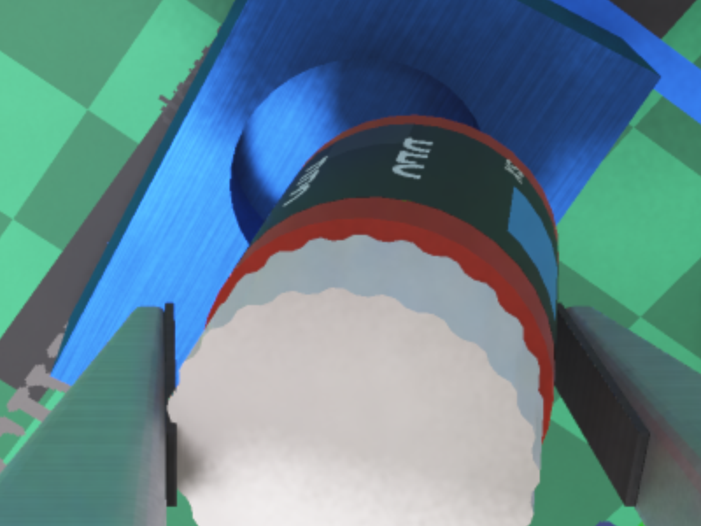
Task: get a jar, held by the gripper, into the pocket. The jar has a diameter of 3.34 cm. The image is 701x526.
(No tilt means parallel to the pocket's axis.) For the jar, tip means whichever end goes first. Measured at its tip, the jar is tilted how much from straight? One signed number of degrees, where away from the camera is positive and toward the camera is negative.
+5°
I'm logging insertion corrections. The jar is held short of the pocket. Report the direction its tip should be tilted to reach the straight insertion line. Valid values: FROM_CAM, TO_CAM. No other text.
TO_CAM
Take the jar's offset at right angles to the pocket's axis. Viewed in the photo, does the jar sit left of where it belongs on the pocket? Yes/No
No
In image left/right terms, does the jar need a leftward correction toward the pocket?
Yes
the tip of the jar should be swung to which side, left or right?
left
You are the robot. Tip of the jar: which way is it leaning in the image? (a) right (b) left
a
